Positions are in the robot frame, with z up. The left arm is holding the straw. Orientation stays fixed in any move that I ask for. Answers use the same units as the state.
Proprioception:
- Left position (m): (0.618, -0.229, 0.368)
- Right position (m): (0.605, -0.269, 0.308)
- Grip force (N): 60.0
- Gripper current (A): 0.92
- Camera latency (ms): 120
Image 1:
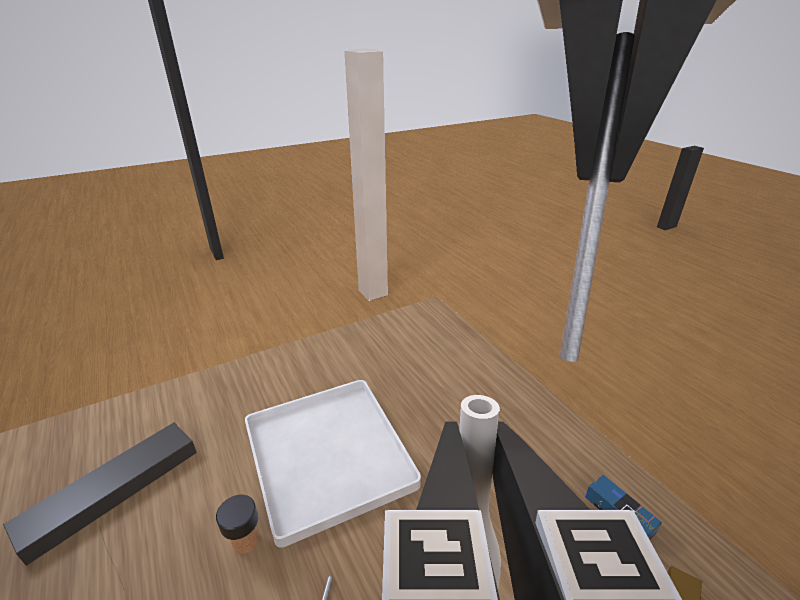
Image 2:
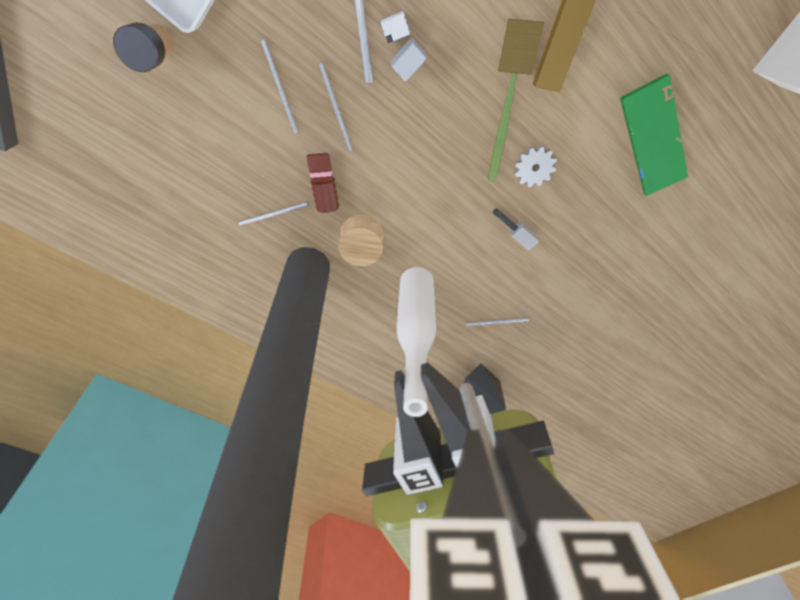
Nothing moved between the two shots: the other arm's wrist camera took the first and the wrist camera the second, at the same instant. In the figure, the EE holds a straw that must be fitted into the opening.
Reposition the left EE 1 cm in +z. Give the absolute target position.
(0.618, -0.229, 0.378)
